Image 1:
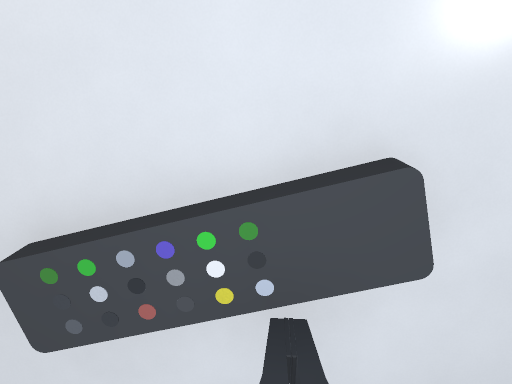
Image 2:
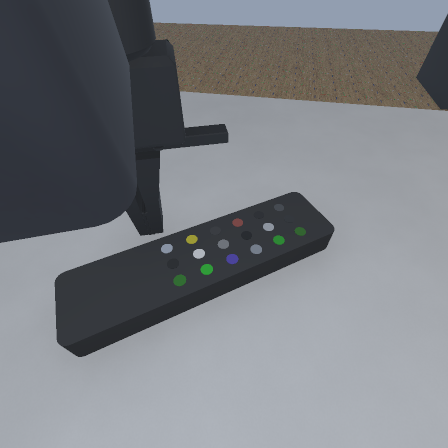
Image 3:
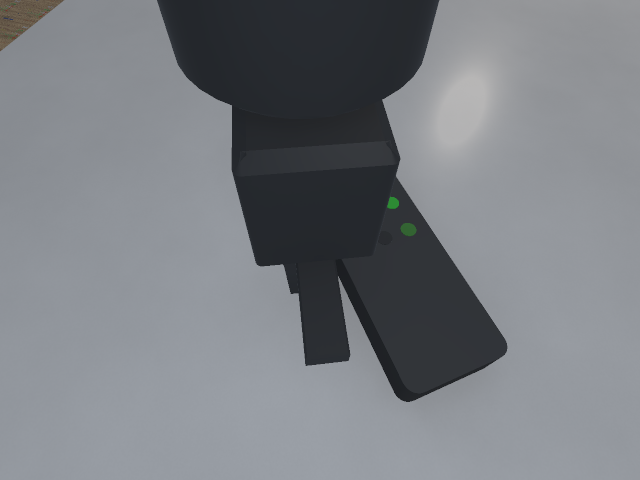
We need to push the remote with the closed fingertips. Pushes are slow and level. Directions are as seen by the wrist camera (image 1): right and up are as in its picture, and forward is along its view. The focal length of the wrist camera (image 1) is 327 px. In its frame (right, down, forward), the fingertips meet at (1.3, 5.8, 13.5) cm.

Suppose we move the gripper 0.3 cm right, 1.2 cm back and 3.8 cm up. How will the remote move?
It slides, and turns counterclockwise by about 20° (seen from above).

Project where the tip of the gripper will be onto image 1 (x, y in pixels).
(297, 245)

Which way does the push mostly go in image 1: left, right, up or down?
up
